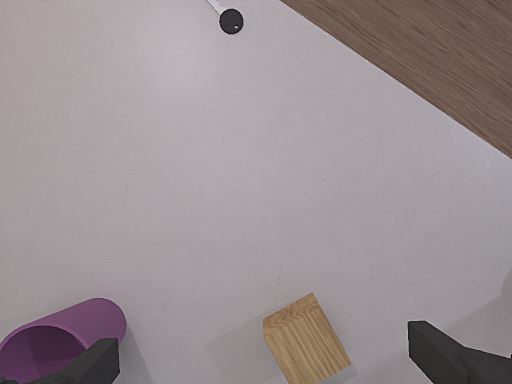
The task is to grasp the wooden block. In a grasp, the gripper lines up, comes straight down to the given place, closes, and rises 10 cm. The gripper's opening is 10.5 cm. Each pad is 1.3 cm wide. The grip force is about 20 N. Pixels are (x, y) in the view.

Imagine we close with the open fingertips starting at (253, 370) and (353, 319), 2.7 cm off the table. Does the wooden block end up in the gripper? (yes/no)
yes
